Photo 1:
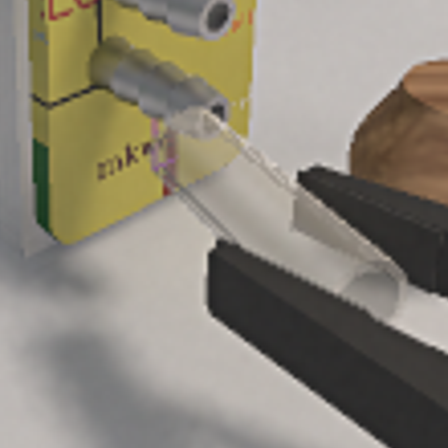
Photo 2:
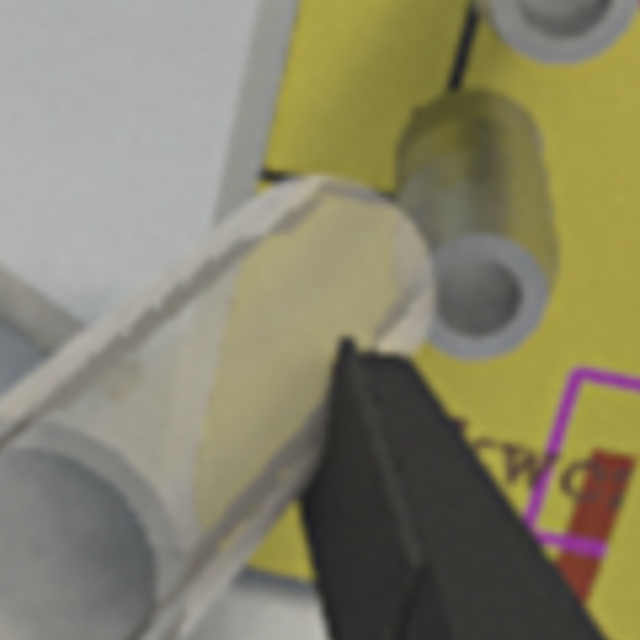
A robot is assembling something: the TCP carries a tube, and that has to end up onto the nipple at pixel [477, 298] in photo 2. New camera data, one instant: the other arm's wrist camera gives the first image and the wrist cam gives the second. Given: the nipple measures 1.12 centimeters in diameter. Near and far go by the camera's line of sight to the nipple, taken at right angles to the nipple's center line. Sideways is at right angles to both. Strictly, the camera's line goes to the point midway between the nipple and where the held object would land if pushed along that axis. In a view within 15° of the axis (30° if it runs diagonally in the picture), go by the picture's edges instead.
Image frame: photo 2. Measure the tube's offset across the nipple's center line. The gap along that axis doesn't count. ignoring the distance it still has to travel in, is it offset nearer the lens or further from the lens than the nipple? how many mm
nearer the lens, 2.1 mm

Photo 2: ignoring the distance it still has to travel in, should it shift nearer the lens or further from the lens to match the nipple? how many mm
further from the lens, 2.1 mm

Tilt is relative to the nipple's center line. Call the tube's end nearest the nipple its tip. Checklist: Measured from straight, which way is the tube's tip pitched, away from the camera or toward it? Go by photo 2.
The tip is pitched 5° away from the camera.

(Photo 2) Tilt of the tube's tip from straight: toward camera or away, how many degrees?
Away, 5°

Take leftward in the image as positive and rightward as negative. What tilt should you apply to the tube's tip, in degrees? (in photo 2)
14°

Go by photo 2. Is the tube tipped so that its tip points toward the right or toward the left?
Its tip points toward the right.

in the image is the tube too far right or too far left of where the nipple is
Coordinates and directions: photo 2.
too far left

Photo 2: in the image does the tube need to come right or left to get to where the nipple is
right
